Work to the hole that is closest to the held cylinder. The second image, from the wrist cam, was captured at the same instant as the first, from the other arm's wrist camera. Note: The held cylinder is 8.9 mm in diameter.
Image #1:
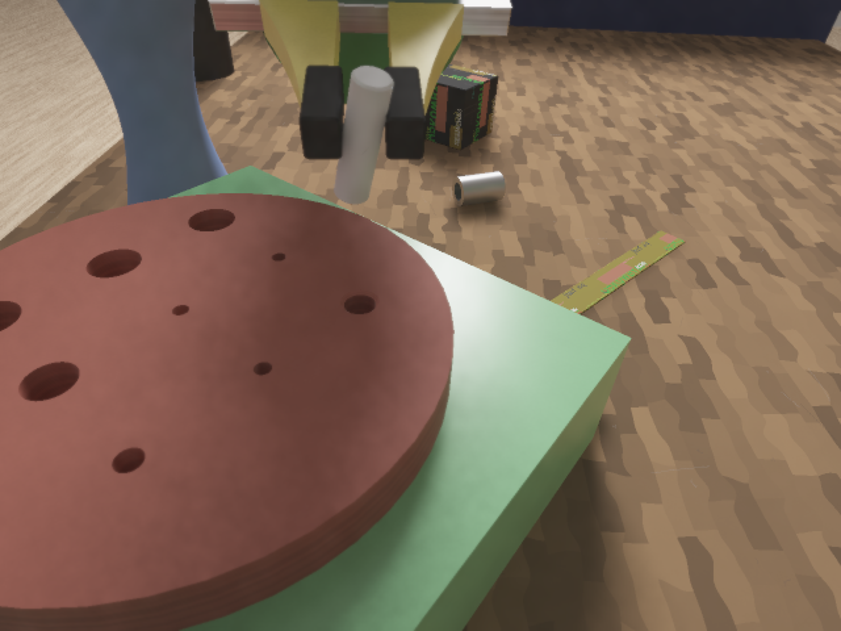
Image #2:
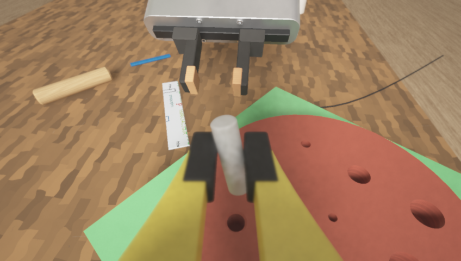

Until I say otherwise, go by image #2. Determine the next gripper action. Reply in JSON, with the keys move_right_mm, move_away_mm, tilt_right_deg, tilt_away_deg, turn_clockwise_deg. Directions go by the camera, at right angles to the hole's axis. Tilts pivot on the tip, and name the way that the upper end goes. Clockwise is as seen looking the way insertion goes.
{"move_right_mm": -0.8, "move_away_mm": 0.2, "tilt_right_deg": 12, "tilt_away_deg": -12, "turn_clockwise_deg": 0}
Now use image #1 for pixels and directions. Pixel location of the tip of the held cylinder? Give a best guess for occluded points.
[351, 193]
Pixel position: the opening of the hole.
[359, 301]
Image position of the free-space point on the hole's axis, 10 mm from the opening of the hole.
[358, 274]
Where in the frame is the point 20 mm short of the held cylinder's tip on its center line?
[364, 125]
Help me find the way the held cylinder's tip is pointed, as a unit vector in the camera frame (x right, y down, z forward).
[-0.24, 0.59, 0.77]
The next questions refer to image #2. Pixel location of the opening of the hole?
[236, 221]
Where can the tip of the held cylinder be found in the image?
[239, 187]
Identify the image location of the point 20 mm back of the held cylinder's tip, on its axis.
[230, 148]
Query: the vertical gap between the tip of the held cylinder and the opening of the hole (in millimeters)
34.6
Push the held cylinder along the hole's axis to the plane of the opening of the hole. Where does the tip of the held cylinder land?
[237, 222]
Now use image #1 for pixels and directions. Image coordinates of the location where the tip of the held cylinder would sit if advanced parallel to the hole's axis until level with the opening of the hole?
[357, 301]
